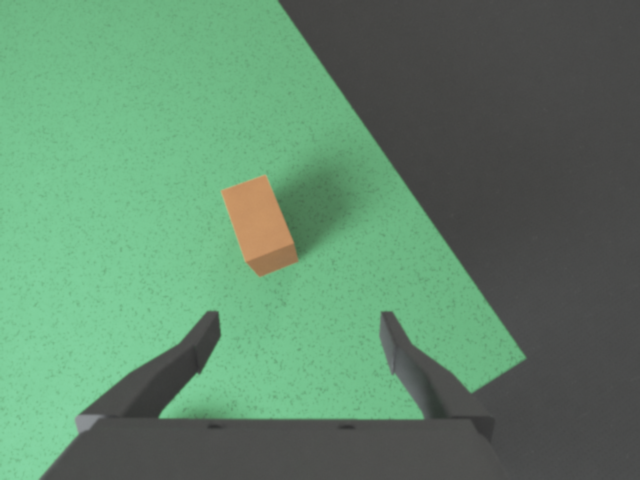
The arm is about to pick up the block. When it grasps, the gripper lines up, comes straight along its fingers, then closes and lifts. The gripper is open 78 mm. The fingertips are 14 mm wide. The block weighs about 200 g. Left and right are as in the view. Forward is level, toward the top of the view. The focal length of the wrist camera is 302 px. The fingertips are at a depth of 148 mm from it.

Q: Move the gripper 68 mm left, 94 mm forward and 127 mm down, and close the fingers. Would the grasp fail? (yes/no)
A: yes

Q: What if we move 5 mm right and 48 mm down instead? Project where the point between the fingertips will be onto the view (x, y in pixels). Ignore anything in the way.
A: [311, 328]

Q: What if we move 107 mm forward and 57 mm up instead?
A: [296, 55]

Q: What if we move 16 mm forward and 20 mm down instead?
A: [302, 296]

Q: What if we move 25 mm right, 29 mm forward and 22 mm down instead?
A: [345, 275]

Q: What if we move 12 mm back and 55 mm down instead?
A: [304, 348]

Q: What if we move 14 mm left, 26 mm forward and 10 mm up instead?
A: [270, 267]

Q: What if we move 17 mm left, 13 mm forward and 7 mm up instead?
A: [264, 294]
